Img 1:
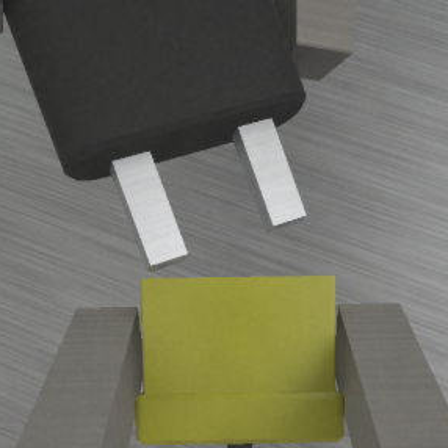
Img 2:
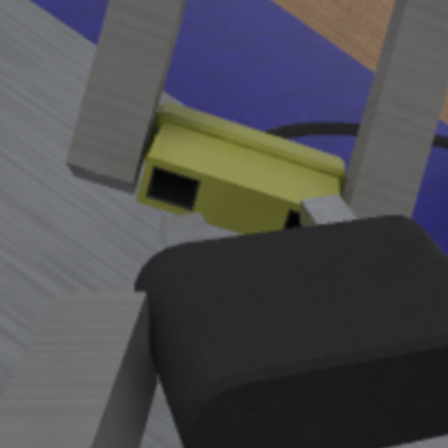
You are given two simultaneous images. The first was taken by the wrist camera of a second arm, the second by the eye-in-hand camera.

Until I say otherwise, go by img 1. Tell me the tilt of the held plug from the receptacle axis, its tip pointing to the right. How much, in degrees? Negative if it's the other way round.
19
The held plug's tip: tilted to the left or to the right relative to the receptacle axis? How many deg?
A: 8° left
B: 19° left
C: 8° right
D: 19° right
D
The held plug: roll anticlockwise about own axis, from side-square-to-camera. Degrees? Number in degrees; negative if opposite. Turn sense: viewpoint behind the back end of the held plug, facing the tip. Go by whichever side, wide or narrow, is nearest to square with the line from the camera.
20
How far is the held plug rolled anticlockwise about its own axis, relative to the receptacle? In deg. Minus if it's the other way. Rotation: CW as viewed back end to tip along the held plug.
18
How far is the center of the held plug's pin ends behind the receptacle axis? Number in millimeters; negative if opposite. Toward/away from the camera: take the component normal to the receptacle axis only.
-1.6
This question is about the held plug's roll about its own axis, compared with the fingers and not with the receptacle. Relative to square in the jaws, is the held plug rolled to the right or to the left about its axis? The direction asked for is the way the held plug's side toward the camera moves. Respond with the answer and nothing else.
Left
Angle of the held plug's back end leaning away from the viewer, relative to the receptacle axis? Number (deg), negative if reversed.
1
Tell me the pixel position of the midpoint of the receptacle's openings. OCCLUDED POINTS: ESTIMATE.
(237, 278)
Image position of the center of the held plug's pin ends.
(229, 245)
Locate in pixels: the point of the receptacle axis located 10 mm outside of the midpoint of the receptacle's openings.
(236, 218)
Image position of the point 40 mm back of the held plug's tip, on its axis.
(144, 12)
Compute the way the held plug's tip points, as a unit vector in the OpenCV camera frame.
[0.35, 0.94, 0.06]
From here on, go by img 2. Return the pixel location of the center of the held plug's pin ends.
(250, 216)
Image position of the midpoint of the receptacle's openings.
(241, 210)
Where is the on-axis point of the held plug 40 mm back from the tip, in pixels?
(340, 366)
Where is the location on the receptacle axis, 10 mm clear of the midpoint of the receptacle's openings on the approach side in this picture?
(237, 234)
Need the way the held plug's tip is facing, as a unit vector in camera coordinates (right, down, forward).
[-0.34, -0.60, 0.72]
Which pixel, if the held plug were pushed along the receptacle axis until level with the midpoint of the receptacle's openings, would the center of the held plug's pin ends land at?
(251, 203)
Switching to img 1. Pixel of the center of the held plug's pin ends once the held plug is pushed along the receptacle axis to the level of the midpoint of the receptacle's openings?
(229, 278)
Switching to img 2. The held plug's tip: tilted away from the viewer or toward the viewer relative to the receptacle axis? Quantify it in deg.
Toward, 5°
